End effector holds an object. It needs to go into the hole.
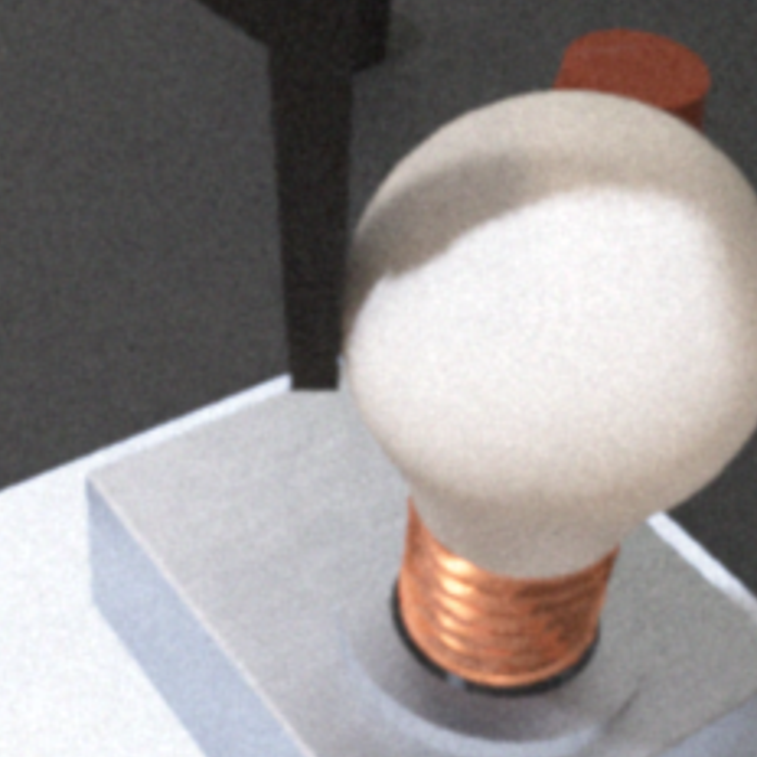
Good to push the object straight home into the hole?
Not yet. Tilt the object's tail end 7.9° farther from the camera, pivoting on its leading end. Then push it straight in.
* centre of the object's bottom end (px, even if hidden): [496, 603]
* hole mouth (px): [495, 612]
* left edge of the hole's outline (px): [393, 585]
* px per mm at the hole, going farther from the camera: 5.9
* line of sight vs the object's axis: 32.8°
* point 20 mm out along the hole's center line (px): [522, 507]
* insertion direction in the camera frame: [-0.06, 0.69, 0.73]
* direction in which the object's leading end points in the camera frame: [0.00, 0.59, 0.81]
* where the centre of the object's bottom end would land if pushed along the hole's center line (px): [494, 611]
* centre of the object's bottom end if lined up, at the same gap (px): [497, 603]
